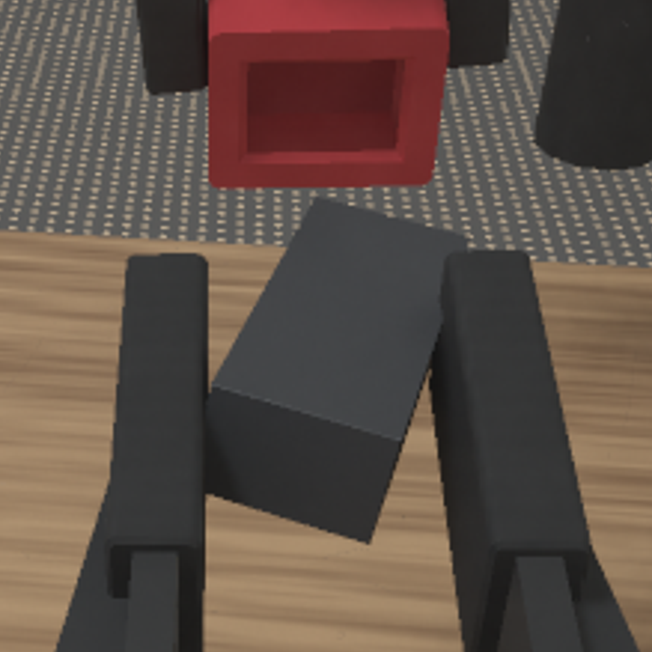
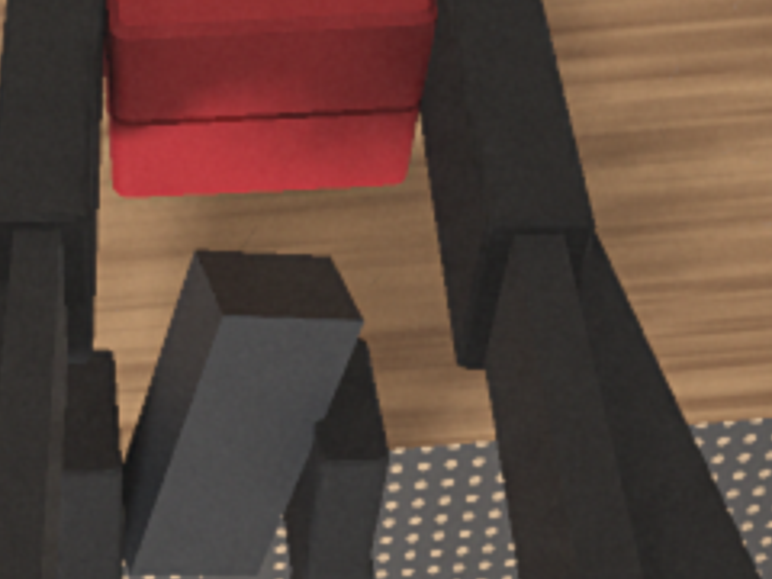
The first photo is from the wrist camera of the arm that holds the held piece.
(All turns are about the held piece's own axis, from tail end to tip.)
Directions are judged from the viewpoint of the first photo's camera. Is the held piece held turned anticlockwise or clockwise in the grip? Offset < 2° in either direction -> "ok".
Clockwise

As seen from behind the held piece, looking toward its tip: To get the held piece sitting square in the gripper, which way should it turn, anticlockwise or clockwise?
Anticlockwise
